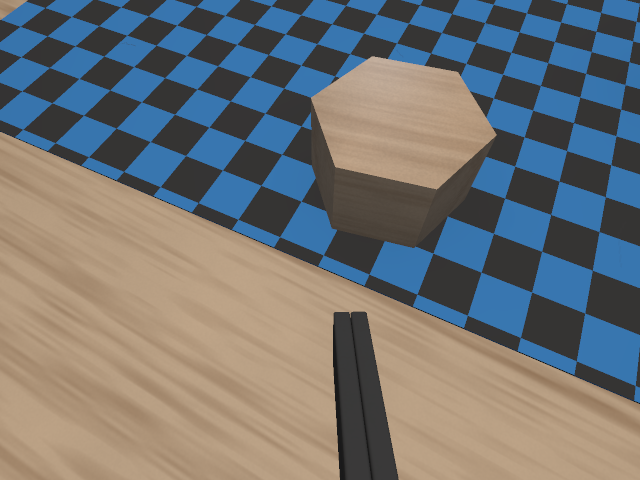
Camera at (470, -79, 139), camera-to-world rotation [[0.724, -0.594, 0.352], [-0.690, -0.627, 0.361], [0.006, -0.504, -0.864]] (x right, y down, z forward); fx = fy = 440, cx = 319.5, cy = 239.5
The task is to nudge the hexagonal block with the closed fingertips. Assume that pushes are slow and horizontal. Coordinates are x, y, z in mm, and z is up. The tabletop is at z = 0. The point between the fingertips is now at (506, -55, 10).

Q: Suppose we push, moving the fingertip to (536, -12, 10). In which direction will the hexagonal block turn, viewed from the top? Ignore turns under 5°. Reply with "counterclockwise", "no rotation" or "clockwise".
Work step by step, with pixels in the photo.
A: The push goes from (349, 334) to (321, 193).
In the photo, it goes mostly up.
The center of mass is at (393, 152). Projected to the push's height, it's at (390, 165).
The push's line passes left of the center of mass.
Pushing up, left of the center of mass, turns it clockwise.
Answer: clockwise
